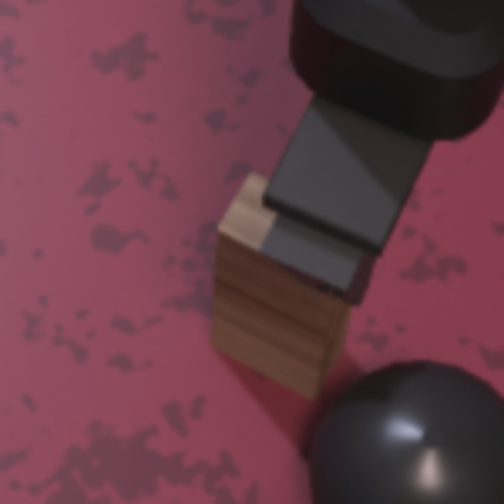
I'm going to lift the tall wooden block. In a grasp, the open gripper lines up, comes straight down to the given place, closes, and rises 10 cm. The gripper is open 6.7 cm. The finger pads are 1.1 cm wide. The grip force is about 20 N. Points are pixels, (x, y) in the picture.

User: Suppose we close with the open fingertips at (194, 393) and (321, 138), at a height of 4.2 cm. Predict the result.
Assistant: It's held firmly, and lifts cleanly.
